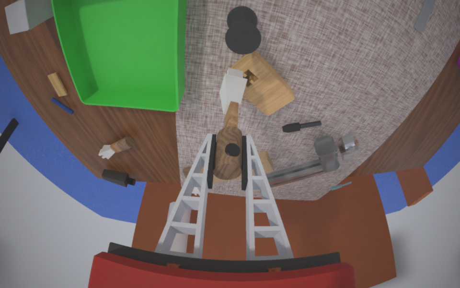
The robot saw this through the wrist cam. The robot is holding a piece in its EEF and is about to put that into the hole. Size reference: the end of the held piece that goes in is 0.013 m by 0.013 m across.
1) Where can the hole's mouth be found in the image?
[248, 79]
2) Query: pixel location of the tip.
[233, 74]
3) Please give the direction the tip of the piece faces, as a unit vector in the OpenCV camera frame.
[0.05, -0.81, 0.58]
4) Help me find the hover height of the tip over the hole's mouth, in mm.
9.2 mm
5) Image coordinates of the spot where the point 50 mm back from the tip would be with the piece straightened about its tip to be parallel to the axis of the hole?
[231, 111]
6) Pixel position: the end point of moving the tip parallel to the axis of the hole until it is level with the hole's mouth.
[233, 69]
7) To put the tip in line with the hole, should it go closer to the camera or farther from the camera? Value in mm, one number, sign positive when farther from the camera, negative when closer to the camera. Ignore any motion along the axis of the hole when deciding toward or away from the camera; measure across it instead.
10.2
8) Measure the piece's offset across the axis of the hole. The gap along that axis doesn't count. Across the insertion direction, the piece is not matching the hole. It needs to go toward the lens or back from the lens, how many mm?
Back from the lens, 10.2 mm.
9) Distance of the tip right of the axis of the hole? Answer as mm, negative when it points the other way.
-13.2
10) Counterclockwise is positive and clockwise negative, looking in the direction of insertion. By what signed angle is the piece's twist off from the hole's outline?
+28.6°
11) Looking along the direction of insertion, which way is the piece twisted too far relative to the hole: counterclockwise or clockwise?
counterclockwise
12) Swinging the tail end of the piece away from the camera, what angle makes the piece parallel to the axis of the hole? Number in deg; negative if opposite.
-3.6
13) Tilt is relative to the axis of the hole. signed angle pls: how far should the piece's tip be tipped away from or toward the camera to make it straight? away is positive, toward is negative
+3.6°
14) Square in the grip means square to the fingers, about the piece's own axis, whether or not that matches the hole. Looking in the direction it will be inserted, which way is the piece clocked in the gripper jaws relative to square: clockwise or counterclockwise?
Clockwise
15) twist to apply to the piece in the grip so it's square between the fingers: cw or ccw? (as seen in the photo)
ccw
